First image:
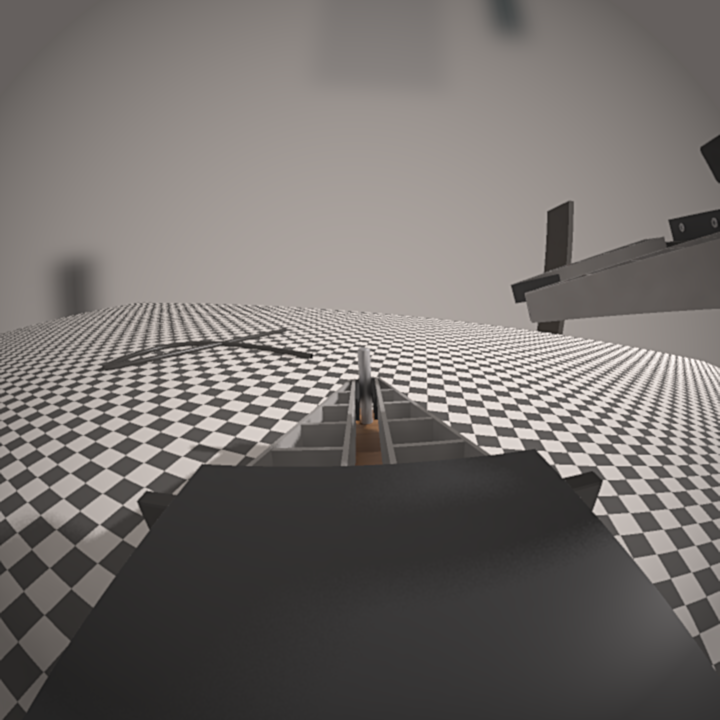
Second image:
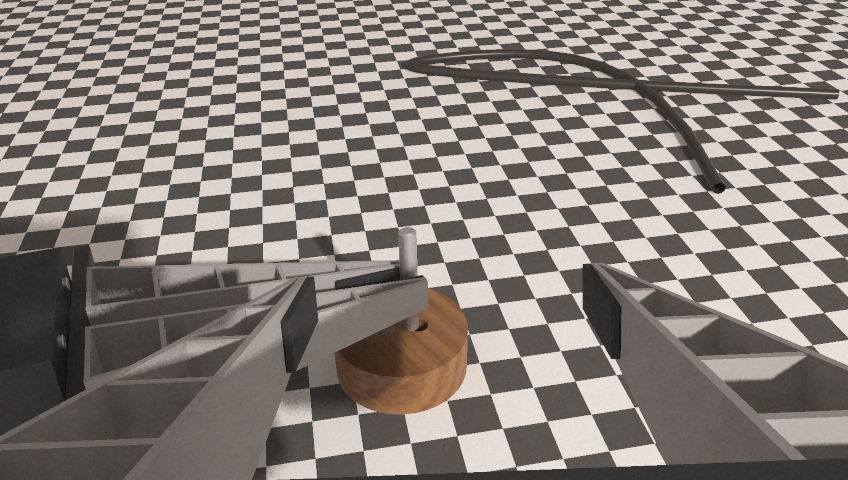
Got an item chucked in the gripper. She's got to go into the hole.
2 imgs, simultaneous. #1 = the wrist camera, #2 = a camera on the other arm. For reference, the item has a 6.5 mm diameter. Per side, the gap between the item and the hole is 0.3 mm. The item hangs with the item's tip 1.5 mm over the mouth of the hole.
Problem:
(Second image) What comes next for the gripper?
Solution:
Tilt the item's rear end 7° toward the viewer, pivoting on its tip. Shift the item 0.0030 m to the right and 0.0034 m away from the viewer. Then push it straight in.
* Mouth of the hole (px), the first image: x=362, y=421
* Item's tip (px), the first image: x=367, y=422
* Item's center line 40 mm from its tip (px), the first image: x=363, y=352
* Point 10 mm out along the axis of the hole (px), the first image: x=364, y=405
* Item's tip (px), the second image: x=410, y=327
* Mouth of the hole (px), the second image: x=418, y=324
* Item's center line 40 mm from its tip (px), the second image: x=407, y=235
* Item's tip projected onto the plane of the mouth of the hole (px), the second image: x=410, y=330
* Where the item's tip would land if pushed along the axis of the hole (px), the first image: x=366, y=425
